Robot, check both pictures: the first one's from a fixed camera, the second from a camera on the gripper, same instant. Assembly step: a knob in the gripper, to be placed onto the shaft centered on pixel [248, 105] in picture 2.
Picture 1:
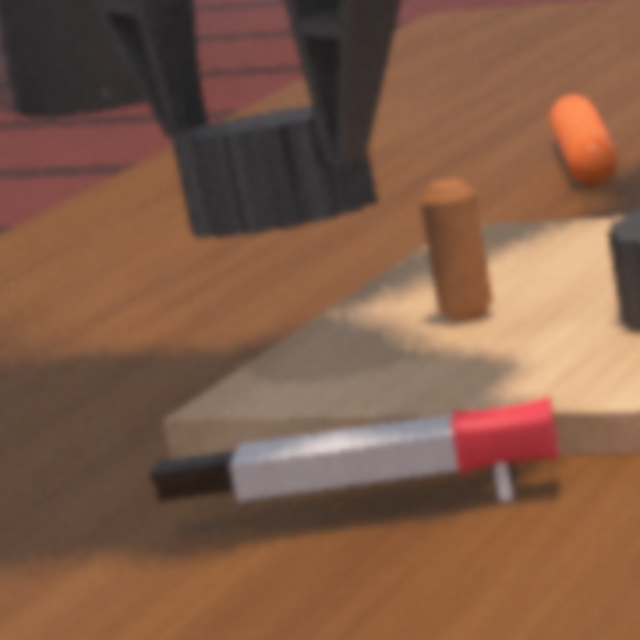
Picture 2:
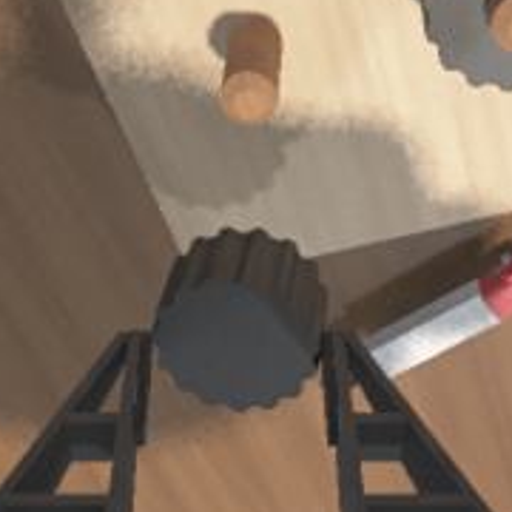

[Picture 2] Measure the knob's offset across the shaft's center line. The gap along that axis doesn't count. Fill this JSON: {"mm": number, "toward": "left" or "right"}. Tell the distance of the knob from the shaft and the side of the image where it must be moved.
{"mm": 3.2, "toward": "left"}

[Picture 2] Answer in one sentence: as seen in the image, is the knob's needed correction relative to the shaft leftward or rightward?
Its needed correction is leftward.

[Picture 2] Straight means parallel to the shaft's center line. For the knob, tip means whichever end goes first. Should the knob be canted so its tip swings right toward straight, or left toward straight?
Left

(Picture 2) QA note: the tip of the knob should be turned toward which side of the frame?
Left

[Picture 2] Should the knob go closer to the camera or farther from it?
Closer

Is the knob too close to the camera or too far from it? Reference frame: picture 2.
Too far

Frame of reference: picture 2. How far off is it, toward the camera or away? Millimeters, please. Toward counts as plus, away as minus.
-32.1 mm

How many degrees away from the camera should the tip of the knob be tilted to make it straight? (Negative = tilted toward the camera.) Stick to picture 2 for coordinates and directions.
-3°
